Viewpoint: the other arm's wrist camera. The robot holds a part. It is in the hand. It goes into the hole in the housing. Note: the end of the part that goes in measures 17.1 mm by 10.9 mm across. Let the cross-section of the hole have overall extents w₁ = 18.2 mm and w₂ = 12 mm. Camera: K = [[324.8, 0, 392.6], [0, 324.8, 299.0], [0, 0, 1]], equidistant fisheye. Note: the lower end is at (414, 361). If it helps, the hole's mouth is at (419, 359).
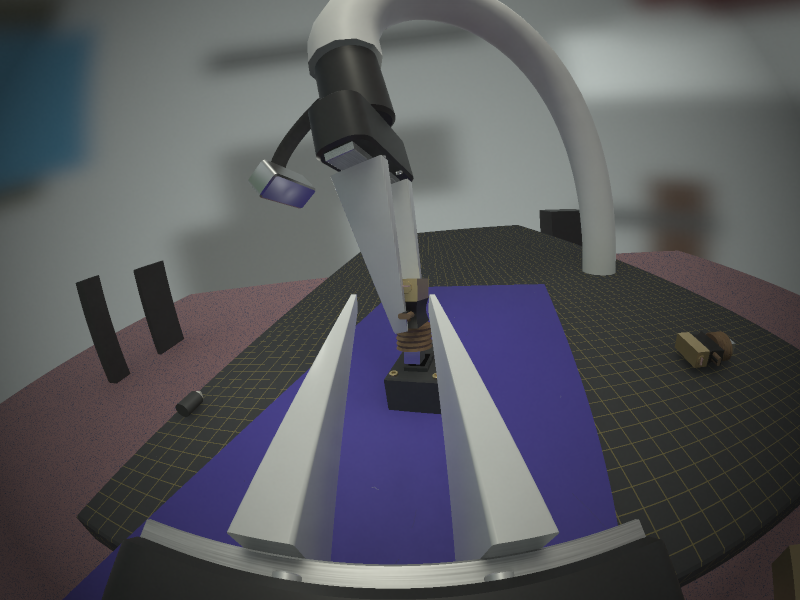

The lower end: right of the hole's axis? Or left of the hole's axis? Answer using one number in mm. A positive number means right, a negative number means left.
-3.2

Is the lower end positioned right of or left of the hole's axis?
Left

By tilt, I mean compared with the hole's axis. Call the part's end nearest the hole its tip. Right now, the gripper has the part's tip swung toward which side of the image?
Left

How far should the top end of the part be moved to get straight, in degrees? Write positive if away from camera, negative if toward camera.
-14°

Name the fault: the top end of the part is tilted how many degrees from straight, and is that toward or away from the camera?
14 degrees away from the camera

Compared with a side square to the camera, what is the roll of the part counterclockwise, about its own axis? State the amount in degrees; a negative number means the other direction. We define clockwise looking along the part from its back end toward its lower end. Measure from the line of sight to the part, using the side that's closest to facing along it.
-13

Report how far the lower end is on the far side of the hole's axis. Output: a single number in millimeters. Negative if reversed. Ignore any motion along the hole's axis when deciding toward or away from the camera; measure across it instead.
-6.2

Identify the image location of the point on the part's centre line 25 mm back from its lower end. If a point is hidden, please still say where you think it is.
(414, 324)

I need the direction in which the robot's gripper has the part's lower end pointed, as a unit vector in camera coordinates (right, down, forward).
[0.03, 1.00, 0.06]

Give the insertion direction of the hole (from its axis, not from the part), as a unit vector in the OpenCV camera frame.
[0.12, 0.95, 0.29]

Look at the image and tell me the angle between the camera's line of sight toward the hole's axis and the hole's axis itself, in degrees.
62°

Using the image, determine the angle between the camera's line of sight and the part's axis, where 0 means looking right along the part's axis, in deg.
76°

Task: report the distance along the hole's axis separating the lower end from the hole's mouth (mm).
2.6 mm

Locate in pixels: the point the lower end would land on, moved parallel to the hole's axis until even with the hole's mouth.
(415, 364)

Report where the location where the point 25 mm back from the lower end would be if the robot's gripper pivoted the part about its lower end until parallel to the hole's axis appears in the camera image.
(411, 327)
